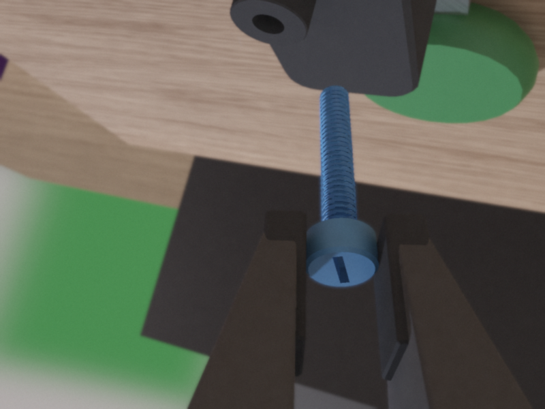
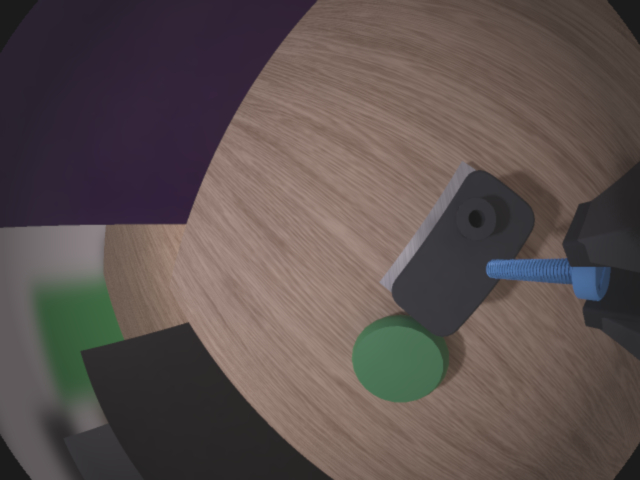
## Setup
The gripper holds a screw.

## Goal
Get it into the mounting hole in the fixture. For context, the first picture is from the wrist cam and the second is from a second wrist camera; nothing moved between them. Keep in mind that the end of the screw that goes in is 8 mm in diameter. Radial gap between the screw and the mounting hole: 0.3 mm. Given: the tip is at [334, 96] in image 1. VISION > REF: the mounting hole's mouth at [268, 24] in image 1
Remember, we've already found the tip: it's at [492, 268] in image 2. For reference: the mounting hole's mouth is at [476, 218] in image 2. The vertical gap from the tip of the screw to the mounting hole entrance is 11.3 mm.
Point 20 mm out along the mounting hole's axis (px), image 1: [248, 94]
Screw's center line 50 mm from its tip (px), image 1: [340, 254]
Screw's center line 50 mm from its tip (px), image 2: [592, 271]
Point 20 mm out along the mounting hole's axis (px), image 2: [485, 215]
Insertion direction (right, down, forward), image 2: [0.47, -0.04, 0.88]
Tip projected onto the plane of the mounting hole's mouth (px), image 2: [487, 265]
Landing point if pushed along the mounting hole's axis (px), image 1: [343, 58]

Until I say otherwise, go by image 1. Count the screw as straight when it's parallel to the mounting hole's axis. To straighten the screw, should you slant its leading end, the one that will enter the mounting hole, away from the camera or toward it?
toward

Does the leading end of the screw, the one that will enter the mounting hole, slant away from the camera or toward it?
away

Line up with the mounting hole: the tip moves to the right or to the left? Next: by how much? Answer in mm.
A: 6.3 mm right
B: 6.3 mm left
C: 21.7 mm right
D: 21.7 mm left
D

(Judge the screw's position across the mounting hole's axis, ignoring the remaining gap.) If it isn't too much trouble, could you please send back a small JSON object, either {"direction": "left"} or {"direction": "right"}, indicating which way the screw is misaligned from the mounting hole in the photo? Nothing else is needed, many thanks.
{"direction": "right"}

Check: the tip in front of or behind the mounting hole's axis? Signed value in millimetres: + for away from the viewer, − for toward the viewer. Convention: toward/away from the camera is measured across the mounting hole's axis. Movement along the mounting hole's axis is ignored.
+6.7

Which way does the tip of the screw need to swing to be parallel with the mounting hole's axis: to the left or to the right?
Right

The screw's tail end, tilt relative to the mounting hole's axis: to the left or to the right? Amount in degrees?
Right, 8.6°

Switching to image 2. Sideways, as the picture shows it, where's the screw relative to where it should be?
Too far right
